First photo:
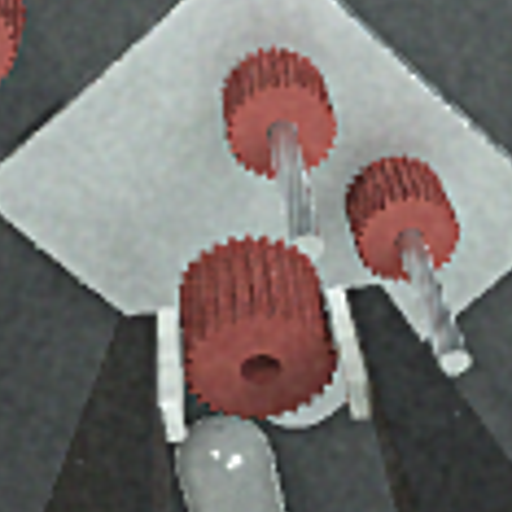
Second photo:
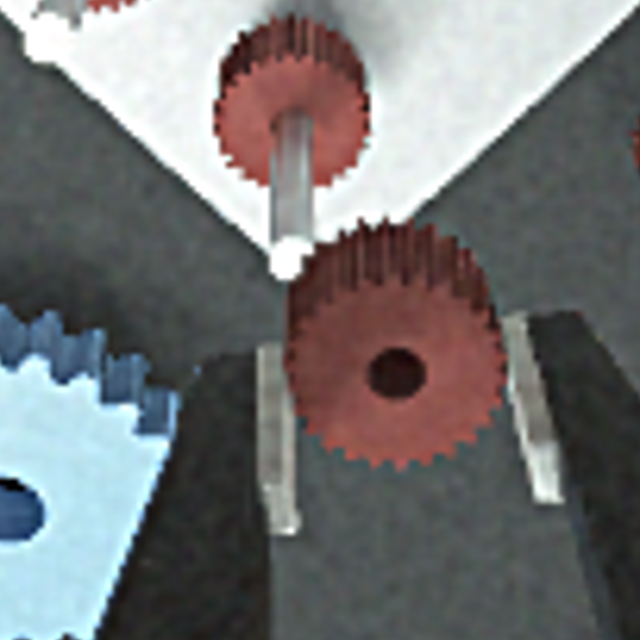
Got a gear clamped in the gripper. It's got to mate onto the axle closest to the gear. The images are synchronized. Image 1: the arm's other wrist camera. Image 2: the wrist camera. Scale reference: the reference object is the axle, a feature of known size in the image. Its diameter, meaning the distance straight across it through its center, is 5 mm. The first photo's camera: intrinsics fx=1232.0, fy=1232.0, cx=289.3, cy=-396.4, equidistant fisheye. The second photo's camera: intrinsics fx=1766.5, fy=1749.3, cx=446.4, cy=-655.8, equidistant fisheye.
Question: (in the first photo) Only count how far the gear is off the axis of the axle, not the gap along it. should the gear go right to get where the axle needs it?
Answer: yes
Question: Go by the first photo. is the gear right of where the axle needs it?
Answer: no
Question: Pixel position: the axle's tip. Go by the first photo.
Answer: [306, 248]
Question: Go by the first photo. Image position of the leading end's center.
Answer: [249, 289]
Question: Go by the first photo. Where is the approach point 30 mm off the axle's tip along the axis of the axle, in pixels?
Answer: [332, 365]
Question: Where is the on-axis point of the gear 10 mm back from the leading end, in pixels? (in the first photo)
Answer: [255, 333]
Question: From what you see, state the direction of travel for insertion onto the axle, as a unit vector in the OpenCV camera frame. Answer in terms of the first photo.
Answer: [-0.10, -0.04, 0.99]
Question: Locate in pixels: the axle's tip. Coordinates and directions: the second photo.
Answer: [292, 259]
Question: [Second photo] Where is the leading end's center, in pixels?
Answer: [388, 306]
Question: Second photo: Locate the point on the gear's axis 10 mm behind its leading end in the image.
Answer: [392, 343]
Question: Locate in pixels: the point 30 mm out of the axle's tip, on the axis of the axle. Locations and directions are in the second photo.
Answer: [293, 397]
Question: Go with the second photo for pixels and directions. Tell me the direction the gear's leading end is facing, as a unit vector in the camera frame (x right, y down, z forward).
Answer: [-0.07, 0.17, 0.98]
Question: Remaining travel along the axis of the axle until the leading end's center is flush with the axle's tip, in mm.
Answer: 11.0 mm
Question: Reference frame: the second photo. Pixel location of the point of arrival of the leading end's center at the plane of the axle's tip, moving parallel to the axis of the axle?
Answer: [382, 260]
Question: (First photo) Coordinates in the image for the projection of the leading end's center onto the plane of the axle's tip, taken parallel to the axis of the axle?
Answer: [244, 249]
